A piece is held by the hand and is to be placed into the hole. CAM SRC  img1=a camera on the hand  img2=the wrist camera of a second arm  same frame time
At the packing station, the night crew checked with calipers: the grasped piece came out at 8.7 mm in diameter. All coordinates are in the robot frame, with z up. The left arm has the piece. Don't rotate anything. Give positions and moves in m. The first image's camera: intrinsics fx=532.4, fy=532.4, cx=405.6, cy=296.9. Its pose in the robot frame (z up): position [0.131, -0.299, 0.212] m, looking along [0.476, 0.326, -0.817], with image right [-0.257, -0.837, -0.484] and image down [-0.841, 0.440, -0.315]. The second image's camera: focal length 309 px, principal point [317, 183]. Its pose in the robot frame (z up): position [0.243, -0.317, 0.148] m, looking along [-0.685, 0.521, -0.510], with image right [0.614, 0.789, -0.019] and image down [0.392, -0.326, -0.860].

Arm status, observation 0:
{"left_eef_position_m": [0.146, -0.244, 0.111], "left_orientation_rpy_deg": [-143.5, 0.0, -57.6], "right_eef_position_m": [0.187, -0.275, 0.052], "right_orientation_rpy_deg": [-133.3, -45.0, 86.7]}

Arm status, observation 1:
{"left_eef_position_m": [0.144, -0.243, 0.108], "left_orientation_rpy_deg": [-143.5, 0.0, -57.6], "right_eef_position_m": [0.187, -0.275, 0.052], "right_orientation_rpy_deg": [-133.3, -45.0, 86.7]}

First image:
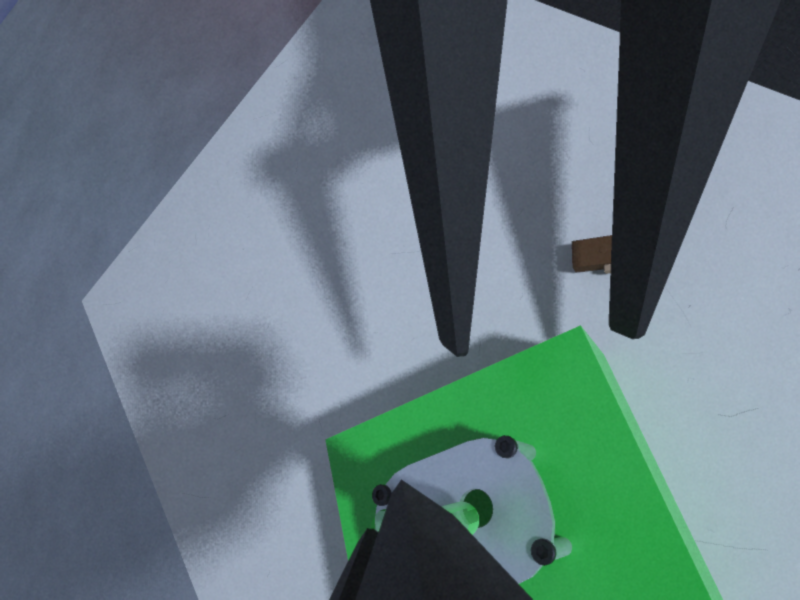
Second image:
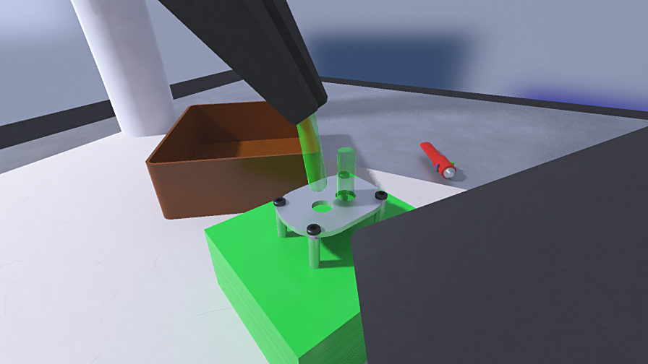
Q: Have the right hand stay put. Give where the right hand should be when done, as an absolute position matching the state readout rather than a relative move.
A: [0.187, -0.275, 0.052]
